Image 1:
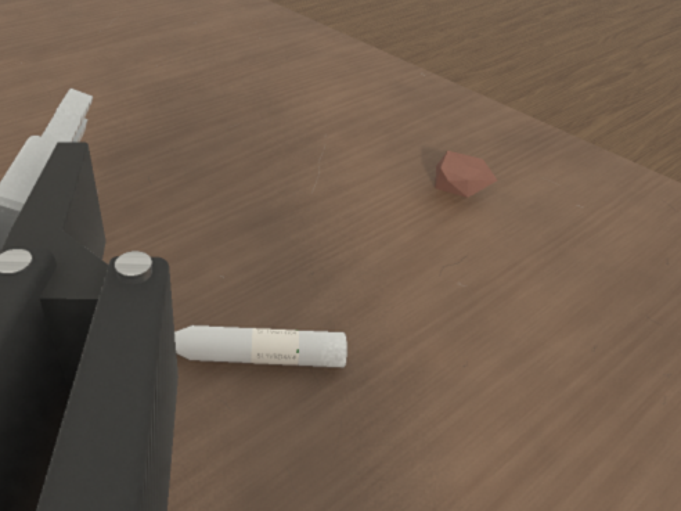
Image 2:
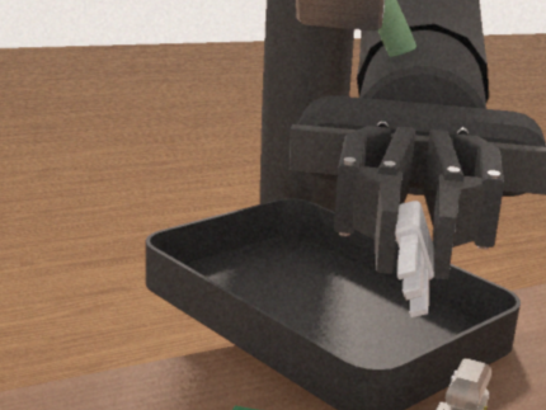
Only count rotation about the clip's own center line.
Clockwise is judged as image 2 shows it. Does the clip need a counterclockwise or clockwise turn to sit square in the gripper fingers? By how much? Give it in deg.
21° clockwise
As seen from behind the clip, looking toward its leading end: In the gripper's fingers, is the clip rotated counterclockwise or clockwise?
clockwise
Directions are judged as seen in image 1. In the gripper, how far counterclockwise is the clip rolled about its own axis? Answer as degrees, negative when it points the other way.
-21
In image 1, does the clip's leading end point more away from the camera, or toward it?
away
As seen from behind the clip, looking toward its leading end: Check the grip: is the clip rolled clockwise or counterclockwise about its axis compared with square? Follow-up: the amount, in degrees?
21° clockwise
